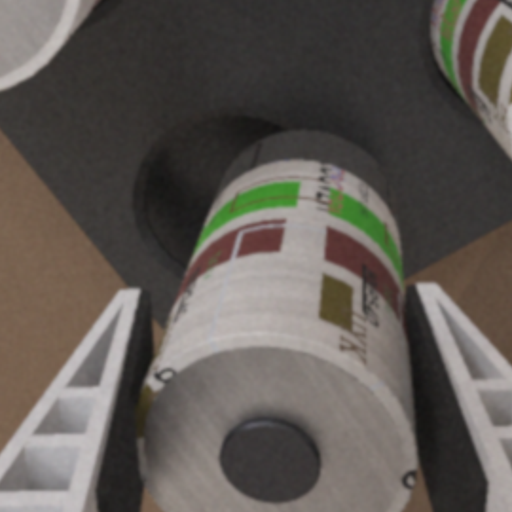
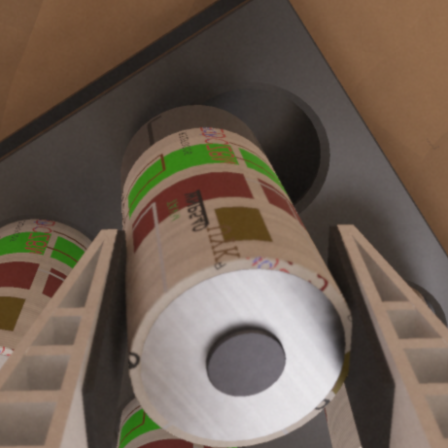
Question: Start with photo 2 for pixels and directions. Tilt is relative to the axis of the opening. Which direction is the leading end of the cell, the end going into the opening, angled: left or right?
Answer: left

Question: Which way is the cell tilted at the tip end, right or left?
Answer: Left

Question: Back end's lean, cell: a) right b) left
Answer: a

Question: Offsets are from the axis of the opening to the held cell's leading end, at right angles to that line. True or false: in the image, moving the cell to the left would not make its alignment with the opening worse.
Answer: False

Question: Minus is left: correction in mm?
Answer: 13 mm
